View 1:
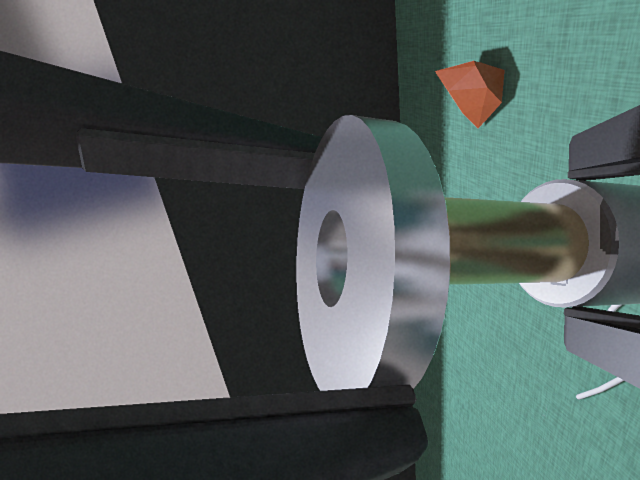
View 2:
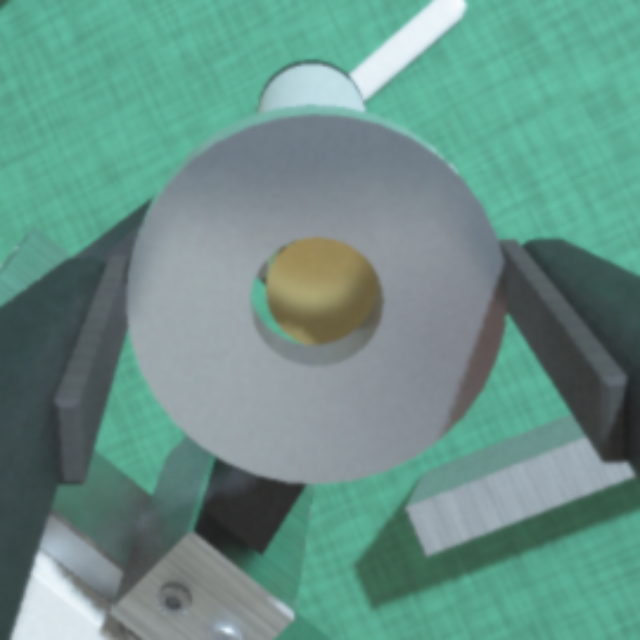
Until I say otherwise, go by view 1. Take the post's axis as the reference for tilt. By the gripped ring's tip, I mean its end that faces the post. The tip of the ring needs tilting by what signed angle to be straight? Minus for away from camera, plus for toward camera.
-2°
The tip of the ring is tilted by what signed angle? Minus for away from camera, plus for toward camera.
+2°
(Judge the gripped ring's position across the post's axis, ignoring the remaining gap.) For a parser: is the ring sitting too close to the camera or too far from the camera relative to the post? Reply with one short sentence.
It is too far from the camera.
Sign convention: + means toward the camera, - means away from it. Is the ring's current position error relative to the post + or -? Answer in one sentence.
The error is -.
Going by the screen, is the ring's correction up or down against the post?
The correction is up on the screen.
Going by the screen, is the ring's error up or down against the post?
The error is down on the screen.
